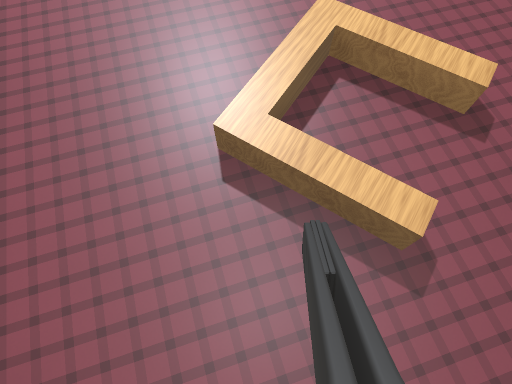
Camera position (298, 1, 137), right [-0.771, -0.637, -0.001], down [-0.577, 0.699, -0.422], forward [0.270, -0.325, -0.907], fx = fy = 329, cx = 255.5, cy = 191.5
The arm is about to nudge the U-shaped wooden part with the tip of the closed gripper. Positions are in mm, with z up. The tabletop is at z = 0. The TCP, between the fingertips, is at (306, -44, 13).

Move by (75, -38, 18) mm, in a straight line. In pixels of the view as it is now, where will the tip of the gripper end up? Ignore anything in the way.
(231, 56)

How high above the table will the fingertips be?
30 mm

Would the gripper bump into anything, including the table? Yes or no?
Yes
